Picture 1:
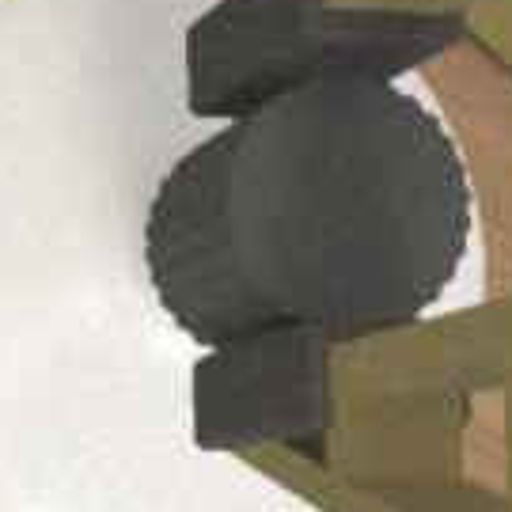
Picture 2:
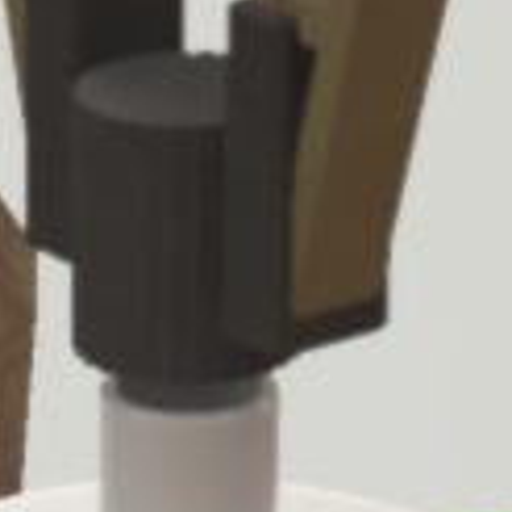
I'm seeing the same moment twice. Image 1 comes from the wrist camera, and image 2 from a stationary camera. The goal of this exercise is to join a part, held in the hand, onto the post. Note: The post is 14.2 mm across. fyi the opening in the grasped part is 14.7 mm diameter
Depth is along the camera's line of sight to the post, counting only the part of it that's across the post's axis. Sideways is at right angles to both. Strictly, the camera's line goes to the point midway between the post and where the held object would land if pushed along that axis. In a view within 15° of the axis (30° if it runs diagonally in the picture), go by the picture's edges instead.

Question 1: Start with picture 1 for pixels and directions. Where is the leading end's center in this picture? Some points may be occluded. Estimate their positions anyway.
(255, 247)

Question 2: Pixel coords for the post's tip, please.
(260, 226)

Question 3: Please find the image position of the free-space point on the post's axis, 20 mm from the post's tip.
(349, 184)

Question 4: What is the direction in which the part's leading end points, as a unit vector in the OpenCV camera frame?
[-0.29, 0.02, 0.96]

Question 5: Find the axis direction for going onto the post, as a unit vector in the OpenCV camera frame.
[-0.29, 0.02, 0.96]

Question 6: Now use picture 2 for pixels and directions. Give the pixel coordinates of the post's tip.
(189, 386)

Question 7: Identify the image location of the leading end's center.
(187, 342)

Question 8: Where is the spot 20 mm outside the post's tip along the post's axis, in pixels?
(192, 146)

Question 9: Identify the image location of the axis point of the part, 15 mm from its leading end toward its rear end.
(190, 164)

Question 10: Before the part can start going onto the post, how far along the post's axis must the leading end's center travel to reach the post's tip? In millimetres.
2.7 mm

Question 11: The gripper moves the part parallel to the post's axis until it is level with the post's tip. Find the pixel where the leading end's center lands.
(186, 374)

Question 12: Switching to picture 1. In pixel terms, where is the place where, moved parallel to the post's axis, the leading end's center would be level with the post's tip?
(244, 252)

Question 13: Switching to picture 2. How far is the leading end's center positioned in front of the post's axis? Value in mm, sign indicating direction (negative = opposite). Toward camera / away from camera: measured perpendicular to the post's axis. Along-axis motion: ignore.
-2.5

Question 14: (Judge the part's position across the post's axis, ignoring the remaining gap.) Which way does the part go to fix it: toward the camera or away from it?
Toward the camera, 2.5 mm.

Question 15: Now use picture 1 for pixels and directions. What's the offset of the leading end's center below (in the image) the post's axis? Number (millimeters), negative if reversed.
1.3
